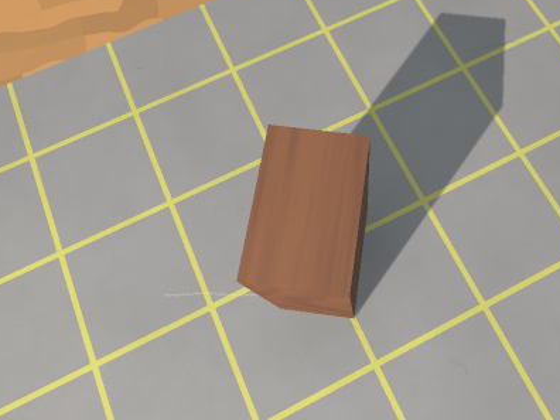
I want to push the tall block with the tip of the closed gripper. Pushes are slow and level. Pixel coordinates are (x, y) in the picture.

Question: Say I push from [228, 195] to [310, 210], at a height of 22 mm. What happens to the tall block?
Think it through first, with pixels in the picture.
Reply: In the picture, it goes mostly right.
The center of mass is at [317, 236]. Projected to the push's height, it's at [321, 246].
The push's line passes above the center of mass.
Pushing right, above the center of mass, turns it clockwise.
Answer: It slides, and turns clockwise by about 30° (seen from above).
